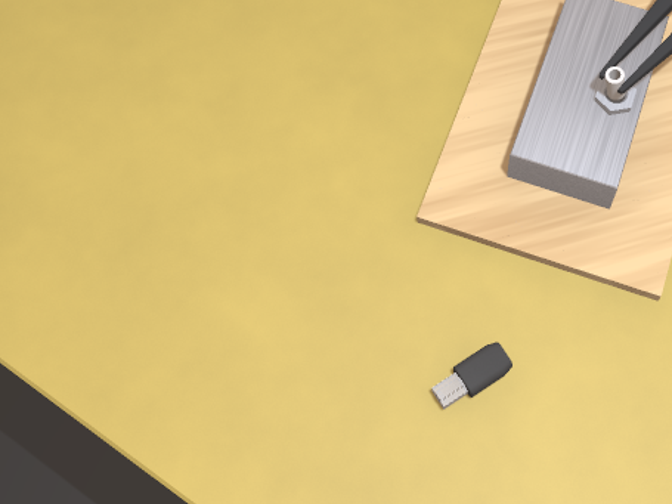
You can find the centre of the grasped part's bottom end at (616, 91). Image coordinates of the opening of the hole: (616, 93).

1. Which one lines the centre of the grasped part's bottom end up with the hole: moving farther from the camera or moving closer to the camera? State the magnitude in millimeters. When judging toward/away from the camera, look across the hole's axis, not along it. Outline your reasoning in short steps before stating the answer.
Bottom at (616, 91), hole at (616, 93)
Gap along the axis ≈ 2.8 mm
Pushed straight in, it lands at (615, 94)
Its miss has a component of 1.1 px closer to the camera
Scale that way ≈ 1.56 px/mm
Offset = 1.1 / 1.56 = 0.7 mm
Final answer: farther, 0.7 mm
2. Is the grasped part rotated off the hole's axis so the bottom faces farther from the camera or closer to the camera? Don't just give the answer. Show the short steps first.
Bottom at (616, 91)
20 mm back along its center line: (614, 74)
If it were straight, that would be at (622, 73)
The difference has a component of 3.0 px closer to the camera
At about 1.6 px/mm, that's 3.0 / 1.6 = 1.9 mm
Its back end leans asin(1.9 / 20) = 5° that way, so its bottom points farther from the camera
Final answer: farther
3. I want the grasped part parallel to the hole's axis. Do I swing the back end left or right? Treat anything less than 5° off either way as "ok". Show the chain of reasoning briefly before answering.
Bottom at (616, 91)
20 mm back along its center line: (614, 74)
If it were straight, that would be at (622, 73)
The difference has a component of 6.5 px left
At about 1.87 px/mm, that's 6.5 / 1.87 = 3.5 mm
Its back end leans asin(3.5 / 20) = 10° that way, so its bottom points right
Final answer: right
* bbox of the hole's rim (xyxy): [606, 84, 626, 101]
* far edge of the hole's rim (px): (618, 84)
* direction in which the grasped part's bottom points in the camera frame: [0.16, 0.40, 0.90]
